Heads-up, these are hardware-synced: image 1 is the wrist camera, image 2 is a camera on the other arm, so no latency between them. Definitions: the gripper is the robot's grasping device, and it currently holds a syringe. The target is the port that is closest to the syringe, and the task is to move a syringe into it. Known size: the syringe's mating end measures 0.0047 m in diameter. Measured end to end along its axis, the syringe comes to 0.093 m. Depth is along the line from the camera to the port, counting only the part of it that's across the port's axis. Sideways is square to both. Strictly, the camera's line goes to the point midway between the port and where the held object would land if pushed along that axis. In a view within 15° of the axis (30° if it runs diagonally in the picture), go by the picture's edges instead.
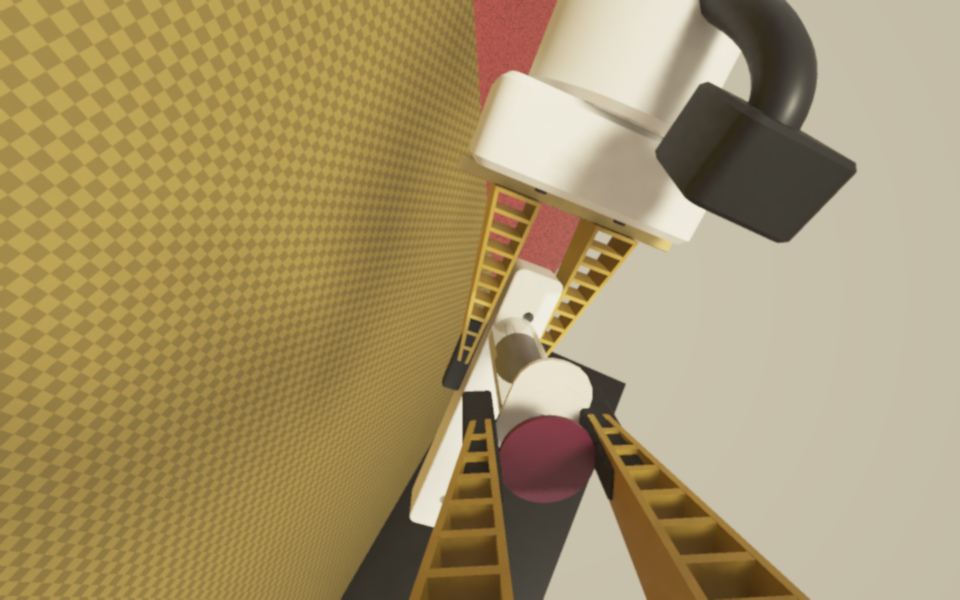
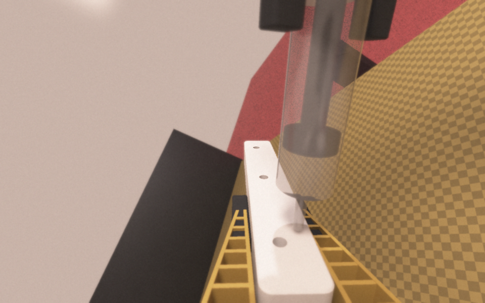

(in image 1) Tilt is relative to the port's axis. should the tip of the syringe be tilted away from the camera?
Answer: no
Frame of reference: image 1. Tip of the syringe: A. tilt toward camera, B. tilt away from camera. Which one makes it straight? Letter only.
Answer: A
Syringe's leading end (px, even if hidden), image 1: [508, 324]
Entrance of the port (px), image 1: [528, 317]
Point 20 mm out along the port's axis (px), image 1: [536, 336]
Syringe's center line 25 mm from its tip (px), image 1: [515, 347]
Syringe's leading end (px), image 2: [297, 227]
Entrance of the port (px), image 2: [279, 242]
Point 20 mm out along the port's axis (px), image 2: [282, 192]
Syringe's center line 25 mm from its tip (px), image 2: [306, 167]
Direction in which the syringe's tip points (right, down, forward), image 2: [-0.04, 0.94, 0.35]
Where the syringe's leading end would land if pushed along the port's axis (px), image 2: [297, 232]
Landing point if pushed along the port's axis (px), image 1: [508, 322]
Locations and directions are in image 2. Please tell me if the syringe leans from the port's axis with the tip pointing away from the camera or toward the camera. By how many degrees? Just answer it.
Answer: Away, 1°
